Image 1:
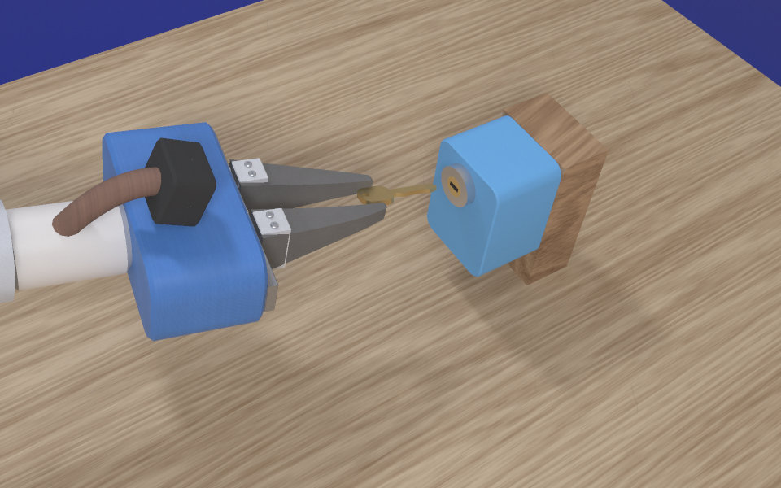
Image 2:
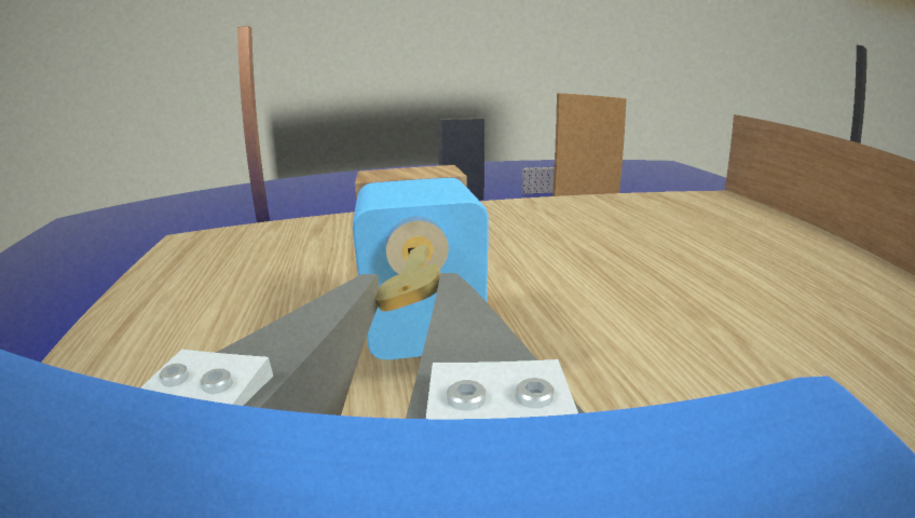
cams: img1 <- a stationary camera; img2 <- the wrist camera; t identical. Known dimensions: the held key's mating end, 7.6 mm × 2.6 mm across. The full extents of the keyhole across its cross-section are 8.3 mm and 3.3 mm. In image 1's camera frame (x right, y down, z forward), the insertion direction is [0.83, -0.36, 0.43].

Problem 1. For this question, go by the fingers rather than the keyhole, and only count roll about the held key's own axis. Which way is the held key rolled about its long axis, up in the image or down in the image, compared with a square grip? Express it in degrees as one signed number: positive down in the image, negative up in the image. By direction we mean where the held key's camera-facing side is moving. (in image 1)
-19
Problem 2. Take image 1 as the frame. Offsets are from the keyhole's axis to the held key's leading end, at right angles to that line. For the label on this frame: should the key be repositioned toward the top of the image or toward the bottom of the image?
Bottom
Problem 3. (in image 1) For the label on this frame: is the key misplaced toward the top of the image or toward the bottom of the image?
Top
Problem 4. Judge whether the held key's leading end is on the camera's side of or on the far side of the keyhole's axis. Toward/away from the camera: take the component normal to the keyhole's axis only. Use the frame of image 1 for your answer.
Camera's side
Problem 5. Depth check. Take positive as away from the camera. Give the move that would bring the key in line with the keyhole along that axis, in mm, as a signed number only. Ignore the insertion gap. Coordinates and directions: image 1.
+6
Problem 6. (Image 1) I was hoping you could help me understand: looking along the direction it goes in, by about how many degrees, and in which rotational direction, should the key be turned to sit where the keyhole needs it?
19° clockwise
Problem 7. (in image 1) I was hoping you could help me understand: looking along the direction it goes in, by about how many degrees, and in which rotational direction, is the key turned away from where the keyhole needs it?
19° counterclockwise
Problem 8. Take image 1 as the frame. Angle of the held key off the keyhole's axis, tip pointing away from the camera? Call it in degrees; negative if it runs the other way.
-3
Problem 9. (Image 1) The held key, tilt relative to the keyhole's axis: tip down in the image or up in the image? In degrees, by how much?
Down, 13 degrees
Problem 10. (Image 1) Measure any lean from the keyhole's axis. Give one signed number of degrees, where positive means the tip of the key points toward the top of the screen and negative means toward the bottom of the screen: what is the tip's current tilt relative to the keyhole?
-13
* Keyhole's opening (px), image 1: [454, 186]
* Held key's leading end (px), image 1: [435, 187]
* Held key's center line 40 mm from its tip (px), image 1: [375, 196]
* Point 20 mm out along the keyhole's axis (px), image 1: [427, 197]
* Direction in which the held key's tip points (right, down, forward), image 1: [0.91, -0.15, 0.39]
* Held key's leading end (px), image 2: [422, 248]
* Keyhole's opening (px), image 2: [417, 250]
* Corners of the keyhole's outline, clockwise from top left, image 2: [407, 248], [427, 246], [427, 253], [408, 255]
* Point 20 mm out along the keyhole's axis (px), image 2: [422, 270]
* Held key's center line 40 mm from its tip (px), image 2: [409, 286]
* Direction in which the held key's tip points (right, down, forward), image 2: [0.01, -0.31, 0.95]
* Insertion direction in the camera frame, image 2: [-0.19, -0.39, 0.90]
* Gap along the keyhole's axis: 16 mm
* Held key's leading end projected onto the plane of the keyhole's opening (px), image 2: [418, 234]
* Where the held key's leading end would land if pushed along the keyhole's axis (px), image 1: [456, 179]
